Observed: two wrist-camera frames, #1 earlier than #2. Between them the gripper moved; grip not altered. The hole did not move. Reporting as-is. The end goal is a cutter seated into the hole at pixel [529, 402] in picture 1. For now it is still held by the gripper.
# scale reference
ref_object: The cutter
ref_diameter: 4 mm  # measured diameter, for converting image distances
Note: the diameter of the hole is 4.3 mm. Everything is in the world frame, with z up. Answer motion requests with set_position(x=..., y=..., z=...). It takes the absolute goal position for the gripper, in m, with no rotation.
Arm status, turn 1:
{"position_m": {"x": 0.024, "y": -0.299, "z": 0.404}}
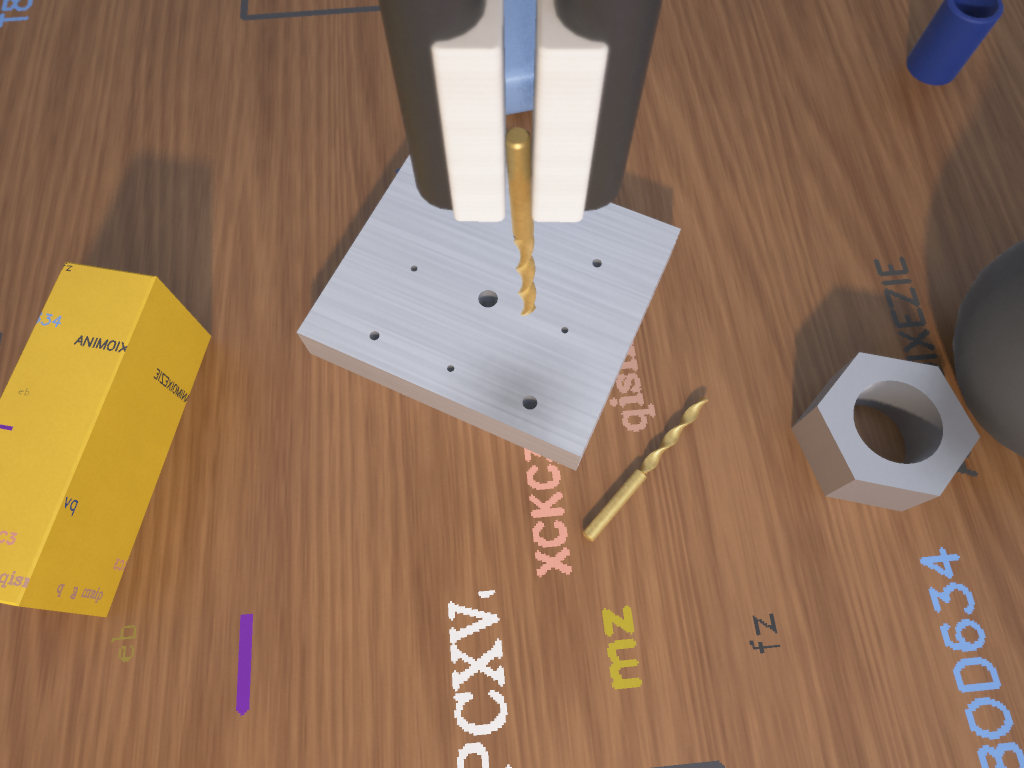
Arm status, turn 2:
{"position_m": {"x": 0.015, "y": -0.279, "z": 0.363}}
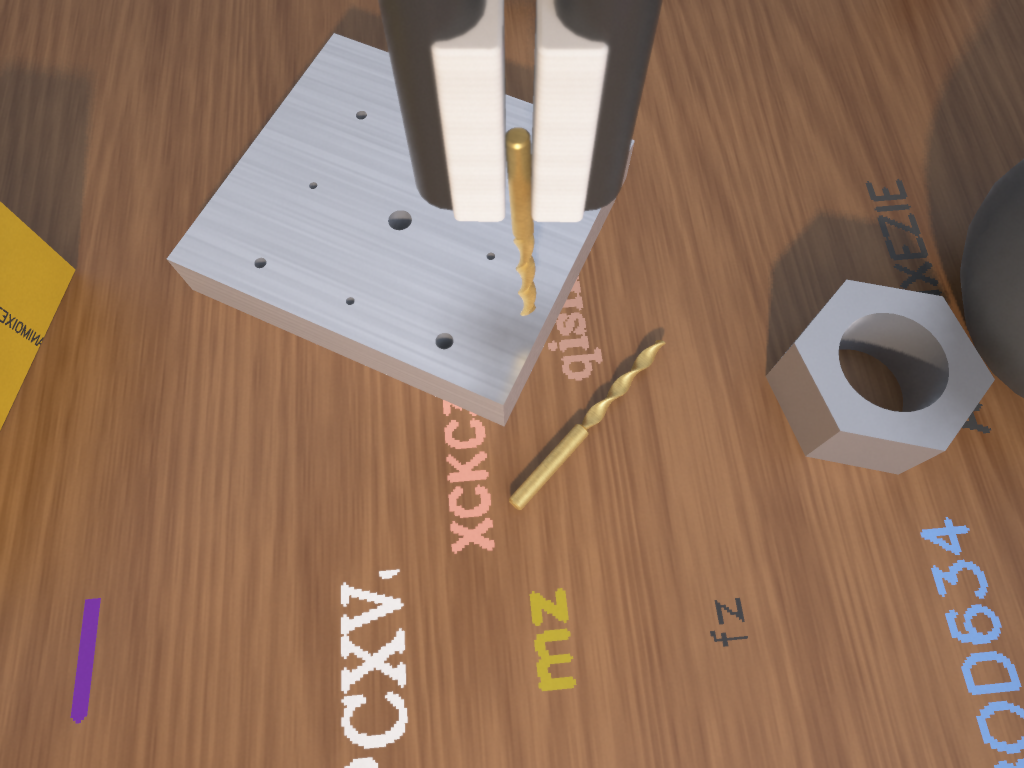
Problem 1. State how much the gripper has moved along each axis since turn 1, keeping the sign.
{"x": -0.009, "y": 0.020, "z": -0.041}
